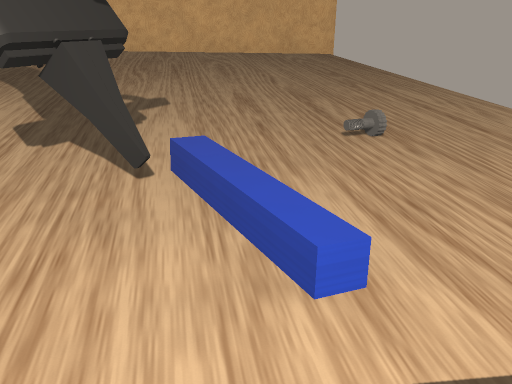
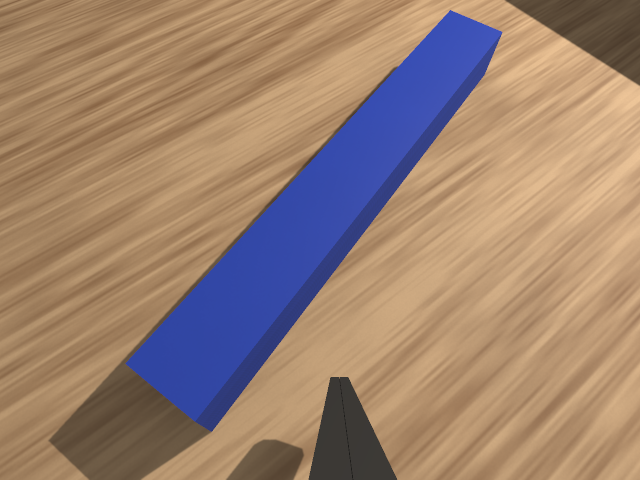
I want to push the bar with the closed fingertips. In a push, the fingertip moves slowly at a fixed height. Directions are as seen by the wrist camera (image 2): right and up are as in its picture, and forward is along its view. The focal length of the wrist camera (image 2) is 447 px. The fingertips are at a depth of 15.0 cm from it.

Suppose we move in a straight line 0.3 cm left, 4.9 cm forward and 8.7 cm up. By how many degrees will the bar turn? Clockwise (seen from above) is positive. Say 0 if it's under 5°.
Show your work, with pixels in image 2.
The push goes from (338, 395) to (326, 161).
In image 2, it goes mostly up.
The center of mass is at (354, 179). Projected to the push's height, it's at (355, 173).
The push's line passes left of the center of mass.
Pushing up, left of the center of mass, turns it clockwise.
Answer: 15

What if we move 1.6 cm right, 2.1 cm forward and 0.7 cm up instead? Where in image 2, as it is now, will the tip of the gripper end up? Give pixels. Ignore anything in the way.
(379, 357)

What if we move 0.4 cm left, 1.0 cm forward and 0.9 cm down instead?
(325, 409)

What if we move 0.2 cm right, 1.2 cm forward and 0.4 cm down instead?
(343, 395)

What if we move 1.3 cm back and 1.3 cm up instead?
(340, 368)

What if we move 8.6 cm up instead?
(338, 138)
